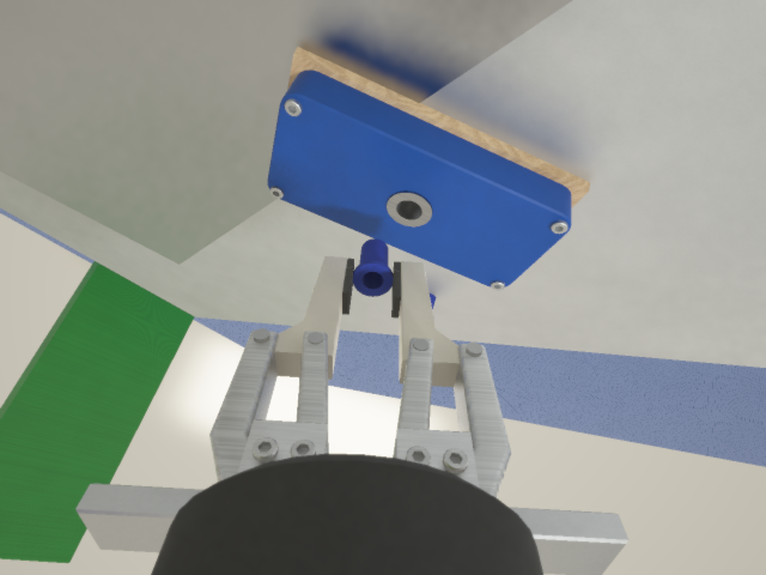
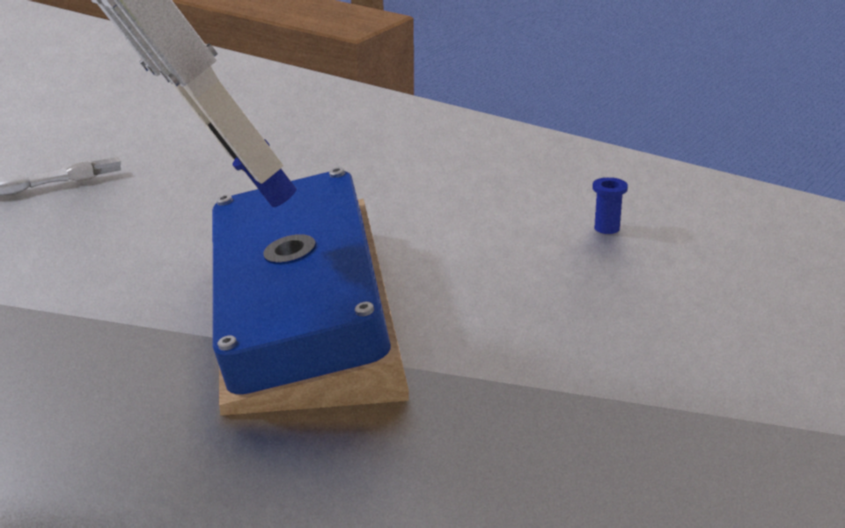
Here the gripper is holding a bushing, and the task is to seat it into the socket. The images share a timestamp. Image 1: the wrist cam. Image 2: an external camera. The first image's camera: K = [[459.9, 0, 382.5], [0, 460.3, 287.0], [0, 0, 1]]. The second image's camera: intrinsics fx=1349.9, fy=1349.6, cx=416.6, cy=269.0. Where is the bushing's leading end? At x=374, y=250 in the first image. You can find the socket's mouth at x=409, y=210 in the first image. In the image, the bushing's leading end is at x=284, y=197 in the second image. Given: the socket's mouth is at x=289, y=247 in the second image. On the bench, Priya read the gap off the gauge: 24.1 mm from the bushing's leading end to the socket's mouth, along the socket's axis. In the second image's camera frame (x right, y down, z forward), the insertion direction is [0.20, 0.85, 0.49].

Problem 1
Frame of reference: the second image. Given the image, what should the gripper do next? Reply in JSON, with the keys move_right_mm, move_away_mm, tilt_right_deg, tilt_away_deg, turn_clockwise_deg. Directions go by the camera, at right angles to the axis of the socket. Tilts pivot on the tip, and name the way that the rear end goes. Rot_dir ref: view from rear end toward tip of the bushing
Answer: {"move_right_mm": -3.2, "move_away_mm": 8.3, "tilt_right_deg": 21, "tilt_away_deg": -7, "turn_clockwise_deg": 0}
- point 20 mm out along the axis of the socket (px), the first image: x=398, y=245
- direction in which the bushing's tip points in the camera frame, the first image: [0.02, -0.59, 0.81]
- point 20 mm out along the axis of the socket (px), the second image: x=275, y=200
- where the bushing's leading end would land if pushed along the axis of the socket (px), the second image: x=300, y=255
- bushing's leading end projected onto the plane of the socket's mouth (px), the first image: x=388, y=208
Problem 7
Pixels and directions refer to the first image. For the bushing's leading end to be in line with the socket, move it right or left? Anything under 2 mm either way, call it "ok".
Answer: right
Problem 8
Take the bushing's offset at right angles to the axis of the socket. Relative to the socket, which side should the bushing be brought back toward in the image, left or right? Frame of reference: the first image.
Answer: Right
